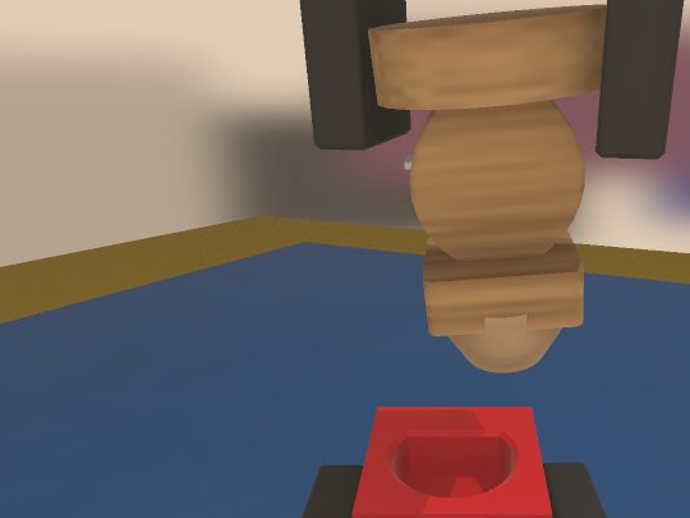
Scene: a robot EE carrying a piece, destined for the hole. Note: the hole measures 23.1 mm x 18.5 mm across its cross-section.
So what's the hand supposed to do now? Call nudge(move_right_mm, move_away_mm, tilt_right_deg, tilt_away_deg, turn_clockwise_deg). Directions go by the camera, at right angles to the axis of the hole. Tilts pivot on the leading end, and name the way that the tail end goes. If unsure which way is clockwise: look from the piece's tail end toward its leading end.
nudge(-9.7, -8.6, 4, 5, 0)
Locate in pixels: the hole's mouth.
[453, 453]
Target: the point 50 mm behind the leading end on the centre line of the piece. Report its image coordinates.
[490, 72]
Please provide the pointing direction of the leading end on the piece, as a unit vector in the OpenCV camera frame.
[0.09, 0.88, 0.47]
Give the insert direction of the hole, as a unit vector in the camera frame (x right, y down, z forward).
[0.02, 0.92, 0.39]
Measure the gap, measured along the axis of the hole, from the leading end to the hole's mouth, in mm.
17.4 mm
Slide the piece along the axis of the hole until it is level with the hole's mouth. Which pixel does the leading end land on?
[502, 428]
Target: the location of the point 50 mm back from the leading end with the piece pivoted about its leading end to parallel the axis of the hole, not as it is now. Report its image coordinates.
[510, 69]
